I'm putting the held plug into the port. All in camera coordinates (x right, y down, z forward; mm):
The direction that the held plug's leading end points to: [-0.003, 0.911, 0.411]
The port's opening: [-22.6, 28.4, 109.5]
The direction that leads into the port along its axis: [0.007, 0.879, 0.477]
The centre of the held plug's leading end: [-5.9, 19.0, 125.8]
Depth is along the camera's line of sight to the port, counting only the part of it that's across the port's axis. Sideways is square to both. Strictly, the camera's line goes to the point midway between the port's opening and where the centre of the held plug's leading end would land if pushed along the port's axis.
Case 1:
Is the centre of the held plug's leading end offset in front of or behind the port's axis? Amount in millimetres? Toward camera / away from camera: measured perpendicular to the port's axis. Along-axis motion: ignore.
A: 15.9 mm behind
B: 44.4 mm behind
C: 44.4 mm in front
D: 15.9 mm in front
A
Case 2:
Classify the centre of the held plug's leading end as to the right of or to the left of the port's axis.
right
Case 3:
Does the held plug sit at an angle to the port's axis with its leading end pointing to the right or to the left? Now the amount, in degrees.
left, 1°
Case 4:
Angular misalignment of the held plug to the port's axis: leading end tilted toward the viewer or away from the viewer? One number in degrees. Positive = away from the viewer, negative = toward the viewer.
-4
